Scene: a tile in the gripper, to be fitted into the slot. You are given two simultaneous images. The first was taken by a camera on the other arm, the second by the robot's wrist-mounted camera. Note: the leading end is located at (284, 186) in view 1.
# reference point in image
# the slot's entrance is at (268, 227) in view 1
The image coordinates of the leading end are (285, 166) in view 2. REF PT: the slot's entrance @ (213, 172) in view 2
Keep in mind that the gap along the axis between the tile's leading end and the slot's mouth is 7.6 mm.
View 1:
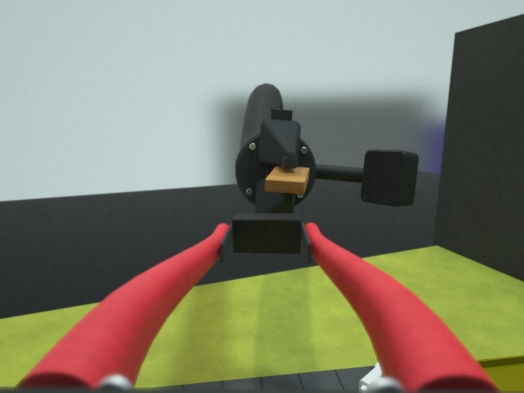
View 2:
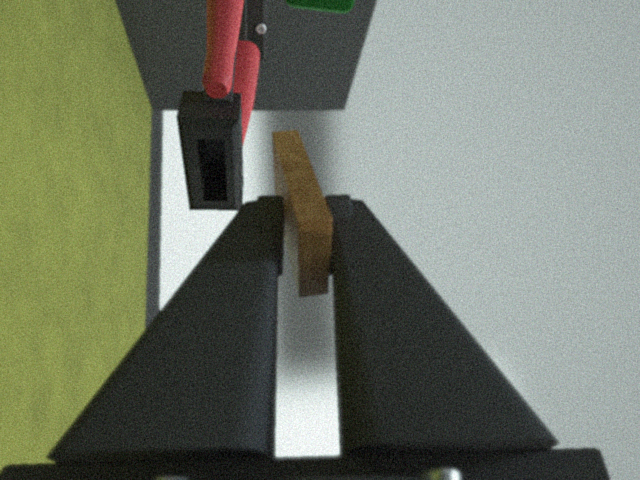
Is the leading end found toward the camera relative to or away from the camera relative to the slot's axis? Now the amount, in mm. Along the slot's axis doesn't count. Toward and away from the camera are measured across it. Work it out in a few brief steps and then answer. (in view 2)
View 2: leading end at (285, 166), slot at (213, 172)
View 1: leading end at (284, 186), slot at (268, 227)
Let g be the gap along the axis, d the offset away from view 2's camera, and s the offset to the right in view 2
s ≈ 19.6 mm
In view 2 it looks -4.4 mm out along the axis: 0.6 g + 0.79 d - 0.1 s = -4.4
In view 1 it looks 1.6 mm across the axis (right is positive): -0.94 d - 0.35 s = 1.6
Solving: g = 7.8 mm, d = -9.0 mm
Answer: toward, 9.0 mm

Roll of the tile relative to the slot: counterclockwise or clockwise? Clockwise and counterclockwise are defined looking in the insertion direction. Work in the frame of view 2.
counterclockwise

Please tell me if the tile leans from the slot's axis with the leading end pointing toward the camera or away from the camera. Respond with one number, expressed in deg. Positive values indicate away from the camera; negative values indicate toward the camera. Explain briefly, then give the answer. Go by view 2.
Leading end at (285, 166)
30 mm back along its center line: (307, 236)
If it were straight, that would be at (290, 247)
The difference has a component of 10.7 px toward the camera
At about 3.27 px/mm, that's 10.7 / 3.27 = 3.3 mm
Its tail end leans asin(3.3 / 30) = 6° that way, so its leading end points away from the camera
Answer: 6

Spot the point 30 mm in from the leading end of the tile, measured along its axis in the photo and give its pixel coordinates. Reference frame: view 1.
(291, 174)

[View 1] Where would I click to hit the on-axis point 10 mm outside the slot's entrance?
(270, 222)

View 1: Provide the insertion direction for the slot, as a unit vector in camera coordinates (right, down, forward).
[-0.10, 0.15, -0.98]

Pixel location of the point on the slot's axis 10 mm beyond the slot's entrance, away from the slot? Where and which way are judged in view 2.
(210, 194)

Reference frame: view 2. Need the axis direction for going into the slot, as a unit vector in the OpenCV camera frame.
[-0.08, -0.70, 0.71]

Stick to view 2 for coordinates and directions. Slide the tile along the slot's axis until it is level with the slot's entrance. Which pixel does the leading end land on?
(285, 150)

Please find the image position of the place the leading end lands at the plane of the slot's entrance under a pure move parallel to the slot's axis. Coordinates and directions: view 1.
(284, 188)

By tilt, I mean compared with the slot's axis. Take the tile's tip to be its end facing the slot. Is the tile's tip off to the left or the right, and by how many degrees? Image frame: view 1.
The left, 6°

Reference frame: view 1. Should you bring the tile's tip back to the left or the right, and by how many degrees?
The right, 6°
